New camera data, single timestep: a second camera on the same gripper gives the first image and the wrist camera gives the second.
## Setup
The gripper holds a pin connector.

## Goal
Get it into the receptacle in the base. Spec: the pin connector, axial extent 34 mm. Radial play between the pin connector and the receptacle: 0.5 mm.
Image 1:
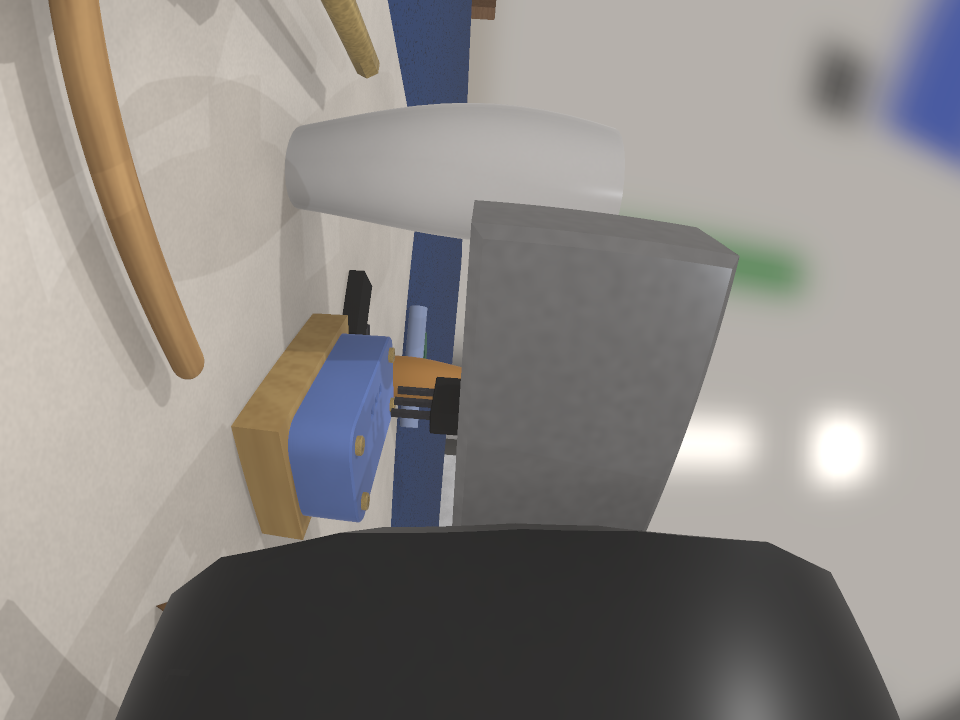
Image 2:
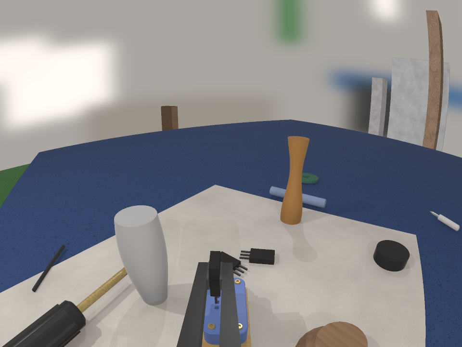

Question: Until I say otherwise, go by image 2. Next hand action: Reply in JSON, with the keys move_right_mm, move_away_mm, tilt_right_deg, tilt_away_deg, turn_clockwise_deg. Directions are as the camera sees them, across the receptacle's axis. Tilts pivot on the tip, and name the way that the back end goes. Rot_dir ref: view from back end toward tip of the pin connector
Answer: {"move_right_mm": 0.2, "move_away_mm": -0.4, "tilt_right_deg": 0, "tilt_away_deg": 0, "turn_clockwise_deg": 0}
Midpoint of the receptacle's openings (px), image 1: (376, 401)
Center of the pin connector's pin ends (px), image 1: (394, 400)
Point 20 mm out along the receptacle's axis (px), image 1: (456, 407)
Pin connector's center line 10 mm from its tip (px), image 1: (434, 403)
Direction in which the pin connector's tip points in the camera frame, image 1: [-1.00, -0.07, -0.02]
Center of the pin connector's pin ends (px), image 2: (216, 297)
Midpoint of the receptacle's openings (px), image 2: (217, 301)
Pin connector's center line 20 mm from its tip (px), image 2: (215, 276)
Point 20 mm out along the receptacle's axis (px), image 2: (216, 281)
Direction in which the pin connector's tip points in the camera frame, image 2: [0.00, 0.94, 0.34]
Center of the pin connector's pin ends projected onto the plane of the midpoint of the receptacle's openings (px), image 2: (216, 301)
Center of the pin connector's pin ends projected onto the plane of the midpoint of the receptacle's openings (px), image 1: (376, 399)
